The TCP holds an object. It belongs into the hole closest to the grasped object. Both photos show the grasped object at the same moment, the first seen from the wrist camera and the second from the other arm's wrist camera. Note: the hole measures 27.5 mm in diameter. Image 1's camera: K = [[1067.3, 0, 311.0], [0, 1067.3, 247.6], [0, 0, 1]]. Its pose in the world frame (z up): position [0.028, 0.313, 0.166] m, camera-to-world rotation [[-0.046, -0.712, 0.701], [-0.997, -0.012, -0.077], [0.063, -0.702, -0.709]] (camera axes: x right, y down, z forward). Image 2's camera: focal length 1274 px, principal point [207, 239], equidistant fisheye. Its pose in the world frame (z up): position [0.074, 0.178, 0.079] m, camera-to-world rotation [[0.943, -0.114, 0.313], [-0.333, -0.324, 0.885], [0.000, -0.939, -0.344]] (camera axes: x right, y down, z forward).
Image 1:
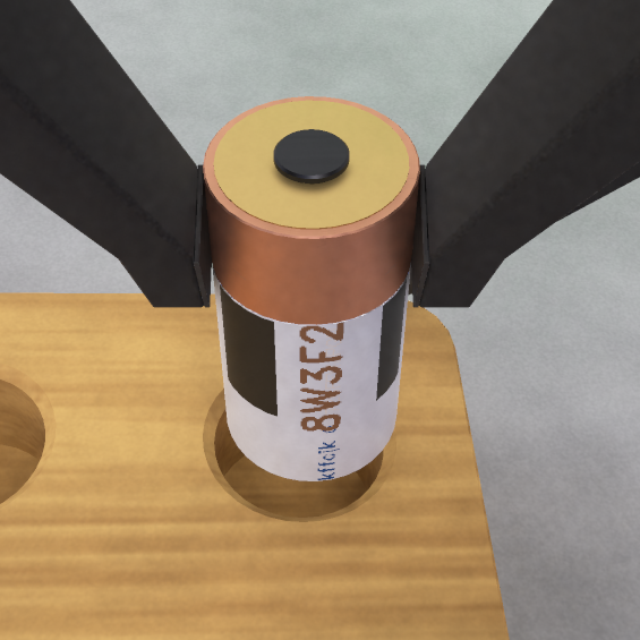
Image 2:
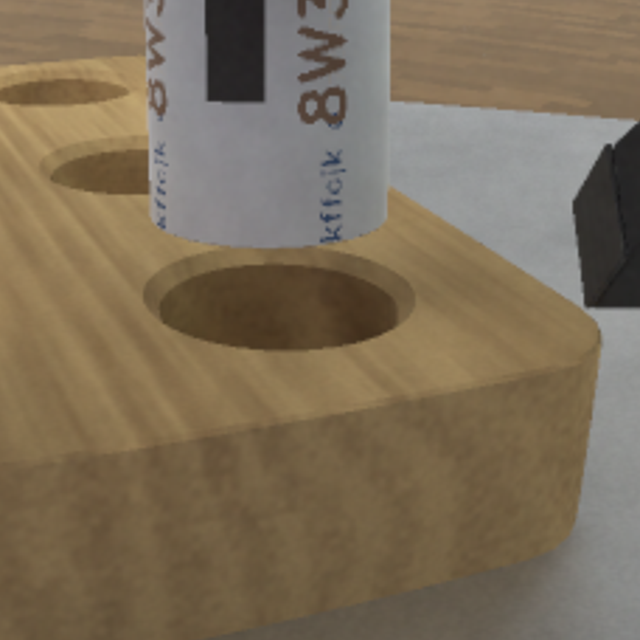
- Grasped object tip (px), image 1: [311, 409]
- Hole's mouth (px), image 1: [300, 435]
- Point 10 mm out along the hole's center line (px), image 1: [303, 398]
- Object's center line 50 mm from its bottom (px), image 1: [311, 160]
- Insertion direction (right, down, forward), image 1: [-0.06, 0.70, 0.71]
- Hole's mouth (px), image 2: [279, 292]
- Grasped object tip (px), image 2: [269, 216]
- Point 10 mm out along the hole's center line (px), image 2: [281, 209]
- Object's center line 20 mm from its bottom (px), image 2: [267, 34]
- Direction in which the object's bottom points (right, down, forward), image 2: [0.02, 0.96, 0.29]
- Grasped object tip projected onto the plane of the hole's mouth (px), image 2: [267, 298]
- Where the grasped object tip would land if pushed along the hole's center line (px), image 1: [307, 445]
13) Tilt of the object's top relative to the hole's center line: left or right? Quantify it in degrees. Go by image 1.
Left, 3.6°
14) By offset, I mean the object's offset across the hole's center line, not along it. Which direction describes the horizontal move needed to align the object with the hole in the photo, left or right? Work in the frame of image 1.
Left
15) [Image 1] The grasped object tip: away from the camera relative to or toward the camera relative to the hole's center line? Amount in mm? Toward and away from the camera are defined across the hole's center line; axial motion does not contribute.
Toward, 2 mm
